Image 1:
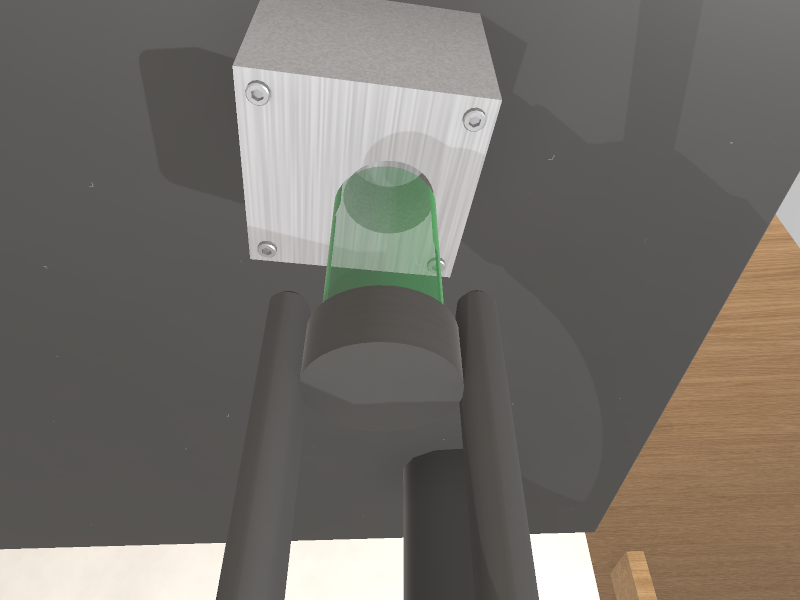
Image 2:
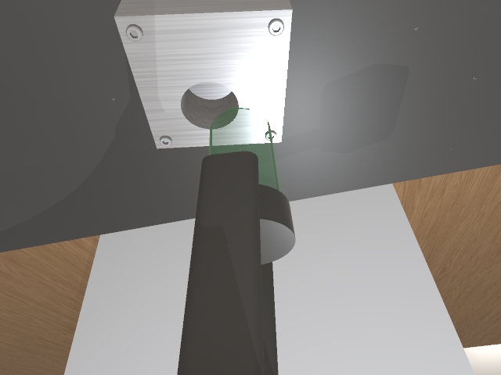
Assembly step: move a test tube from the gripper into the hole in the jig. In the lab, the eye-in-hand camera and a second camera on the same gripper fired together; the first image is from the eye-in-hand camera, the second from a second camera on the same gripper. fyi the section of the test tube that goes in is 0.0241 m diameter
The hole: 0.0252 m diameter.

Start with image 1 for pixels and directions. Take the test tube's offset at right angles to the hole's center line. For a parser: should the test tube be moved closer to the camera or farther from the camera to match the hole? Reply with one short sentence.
It should be moved farther from the camera.
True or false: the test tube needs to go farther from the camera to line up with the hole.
True
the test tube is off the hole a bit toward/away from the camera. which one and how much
toward, 13 mm
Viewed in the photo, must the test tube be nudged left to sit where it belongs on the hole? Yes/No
No
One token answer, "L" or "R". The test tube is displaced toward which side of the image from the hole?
L
